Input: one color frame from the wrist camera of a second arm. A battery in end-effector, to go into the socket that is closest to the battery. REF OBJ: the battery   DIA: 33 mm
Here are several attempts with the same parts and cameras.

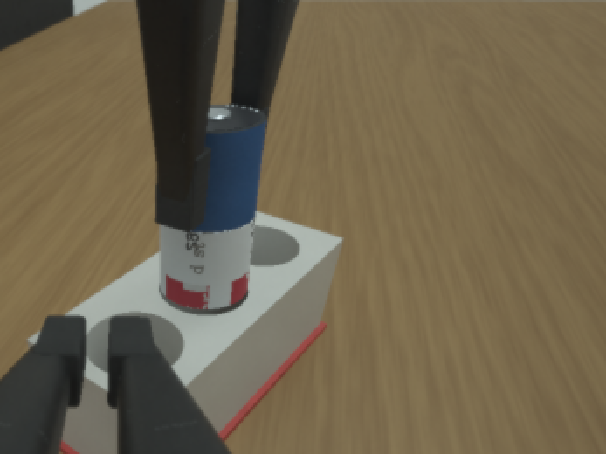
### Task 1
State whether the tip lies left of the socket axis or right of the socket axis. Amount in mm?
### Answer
0.0 mm

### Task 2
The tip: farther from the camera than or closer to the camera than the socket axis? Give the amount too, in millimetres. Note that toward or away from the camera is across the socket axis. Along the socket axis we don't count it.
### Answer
0.0 mm
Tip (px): (203, 285)
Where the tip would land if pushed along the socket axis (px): (203, 288)
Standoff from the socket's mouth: 1.1 mm

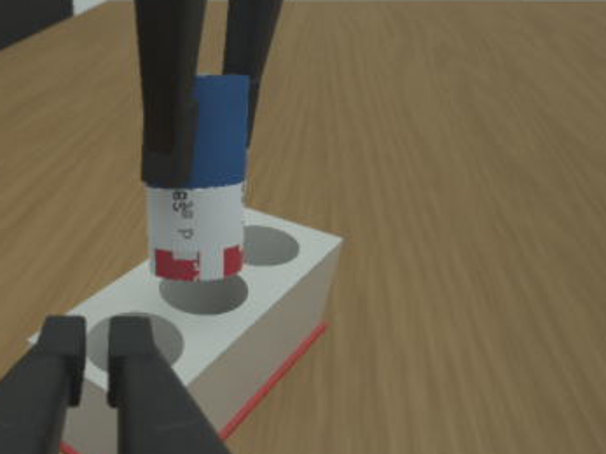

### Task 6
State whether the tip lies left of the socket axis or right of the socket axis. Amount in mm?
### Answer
Left, 3.5 mm

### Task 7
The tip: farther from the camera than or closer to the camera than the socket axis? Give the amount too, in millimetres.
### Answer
Closer, 5.8 mm
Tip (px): (195, 268)
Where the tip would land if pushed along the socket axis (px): (193, 296)
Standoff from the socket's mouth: 12.3 mm

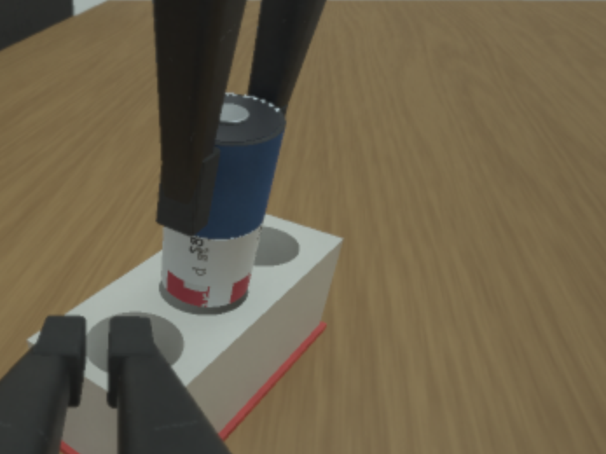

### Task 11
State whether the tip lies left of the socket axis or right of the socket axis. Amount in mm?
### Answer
Right, 0.2 mm

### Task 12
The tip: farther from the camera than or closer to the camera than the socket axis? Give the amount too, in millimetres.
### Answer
Closer, 0.1 mm
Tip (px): (204, 277)
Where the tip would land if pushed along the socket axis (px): (203, 288)
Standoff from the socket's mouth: 5.1 mm
